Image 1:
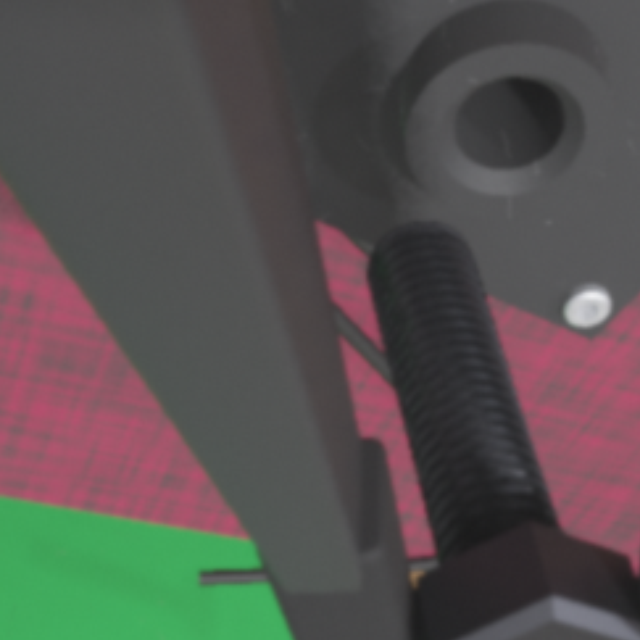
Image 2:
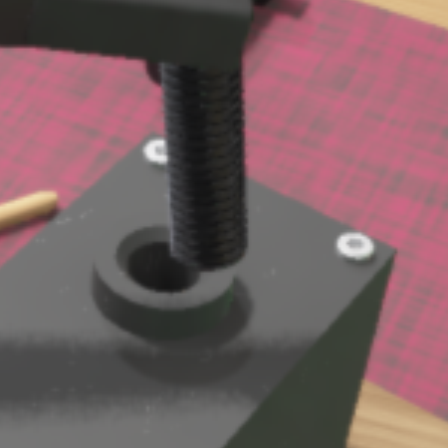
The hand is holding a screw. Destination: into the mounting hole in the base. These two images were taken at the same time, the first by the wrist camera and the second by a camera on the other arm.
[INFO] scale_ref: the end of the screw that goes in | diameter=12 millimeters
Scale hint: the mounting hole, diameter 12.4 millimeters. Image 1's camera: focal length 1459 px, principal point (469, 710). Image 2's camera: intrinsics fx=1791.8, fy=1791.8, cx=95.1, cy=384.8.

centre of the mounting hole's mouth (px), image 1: (511, 137)
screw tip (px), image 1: (419, 265)
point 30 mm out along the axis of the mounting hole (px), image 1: (547, 347)
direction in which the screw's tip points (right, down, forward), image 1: [-0.20, -0.79, 0.58]
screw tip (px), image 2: (209, 249)
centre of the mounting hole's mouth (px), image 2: (165, 258)
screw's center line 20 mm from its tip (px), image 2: (204, 139)
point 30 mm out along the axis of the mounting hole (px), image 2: (184, 111)
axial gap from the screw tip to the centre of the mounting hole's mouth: 12.7 mm
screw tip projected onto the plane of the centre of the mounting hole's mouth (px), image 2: (200, 309)
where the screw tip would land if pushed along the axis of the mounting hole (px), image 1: (409, 181)
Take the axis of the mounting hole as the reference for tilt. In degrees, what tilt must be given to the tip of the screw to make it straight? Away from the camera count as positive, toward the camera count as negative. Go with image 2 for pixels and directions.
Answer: +4.2°
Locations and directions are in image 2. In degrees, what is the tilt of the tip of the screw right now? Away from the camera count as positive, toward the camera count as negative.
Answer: -4.2°
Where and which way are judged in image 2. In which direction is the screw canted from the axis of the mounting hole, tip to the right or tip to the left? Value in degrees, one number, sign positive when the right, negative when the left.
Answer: 9.0
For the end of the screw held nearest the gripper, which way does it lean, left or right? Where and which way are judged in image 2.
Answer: left
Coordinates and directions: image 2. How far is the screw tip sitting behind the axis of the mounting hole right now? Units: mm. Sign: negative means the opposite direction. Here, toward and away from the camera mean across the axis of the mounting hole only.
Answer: -10.5
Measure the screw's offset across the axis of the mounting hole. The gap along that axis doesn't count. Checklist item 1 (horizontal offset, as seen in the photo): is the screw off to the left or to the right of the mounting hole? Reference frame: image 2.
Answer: Right
